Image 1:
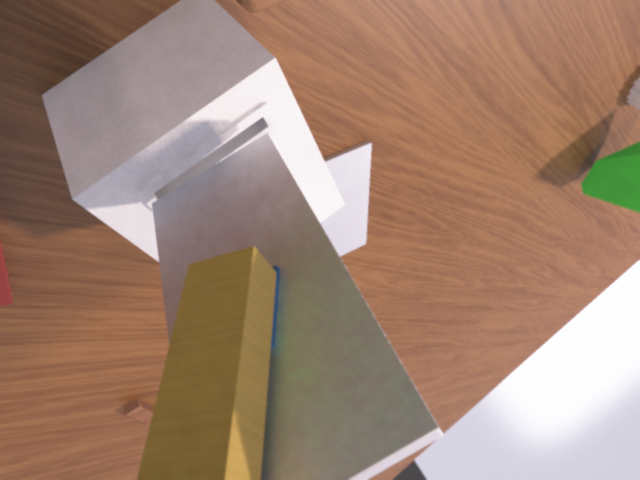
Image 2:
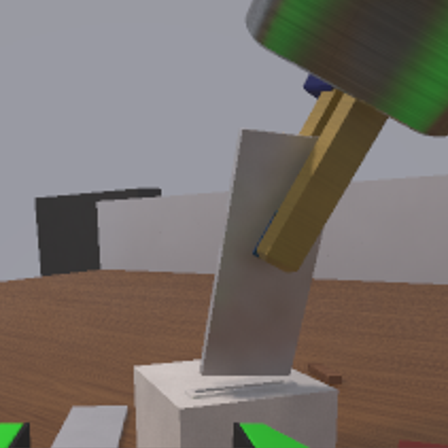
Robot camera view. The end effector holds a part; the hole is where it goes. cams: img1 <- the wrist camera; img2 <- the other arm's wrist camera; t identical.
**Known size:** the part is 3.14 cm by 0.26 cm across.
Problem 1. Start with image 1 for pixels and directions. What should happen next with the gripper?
Swing the part's rear end 7° right and 10° to the far side, pivoting on its leading end. Move the part 1.3 mm right. Then guide it straight in.
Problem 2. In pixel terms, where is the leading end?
[212, 171]
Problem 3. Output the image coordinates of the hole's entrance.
[211, 160]
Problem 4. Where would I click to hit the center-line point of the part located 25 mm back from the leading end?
[234, 237]
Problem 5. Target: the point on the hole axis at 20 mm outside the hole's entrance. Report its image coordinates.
[244, 211]
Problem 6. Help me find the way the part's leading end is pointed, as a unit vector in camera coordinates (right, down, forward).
[-0.34, -0.62, 0.71]
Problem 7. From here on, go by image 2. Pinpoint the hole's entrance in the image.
[240, 386]
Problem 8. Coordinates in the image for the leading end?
[244, 374]
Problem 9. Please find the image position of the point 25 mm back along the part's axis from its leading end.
[259, 301]
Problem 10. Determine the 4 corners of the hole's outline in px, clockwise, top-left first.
[193, 390], [283, 380], [287, 382], [196, 393]
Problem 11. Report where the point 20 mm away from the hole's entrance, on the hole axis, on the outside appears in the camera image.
[241, 326]
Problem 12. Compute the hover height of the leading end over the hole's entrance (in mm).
4.1 mm
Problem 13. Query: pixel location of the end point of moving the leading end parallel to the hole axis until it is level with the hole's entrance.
[244, 386]
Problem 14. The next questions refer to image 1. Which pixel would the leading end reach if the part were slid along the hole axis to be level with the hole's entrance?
[206, 161]
